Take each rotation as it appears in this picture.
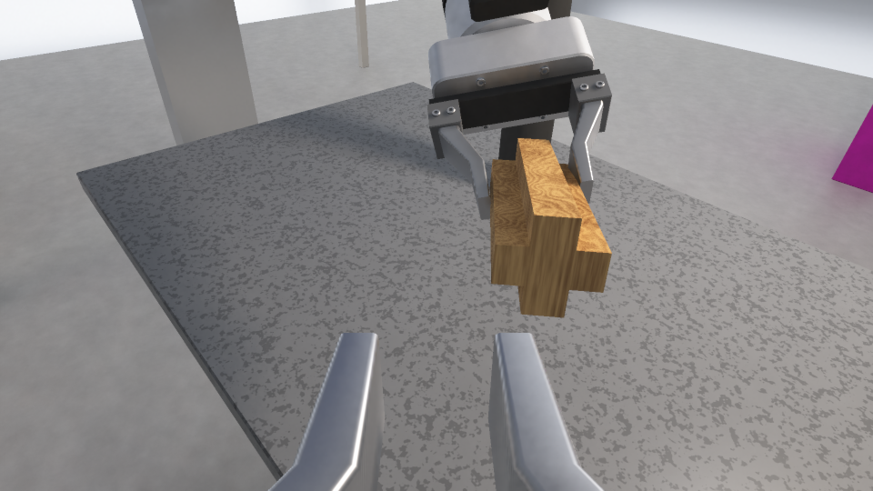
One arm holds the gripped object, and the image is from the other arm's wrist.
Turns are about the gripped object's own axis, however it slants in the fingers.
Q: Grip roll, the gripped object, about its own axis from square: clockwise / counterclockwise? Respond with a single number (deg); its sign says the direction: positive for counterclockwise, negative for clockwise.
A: -12
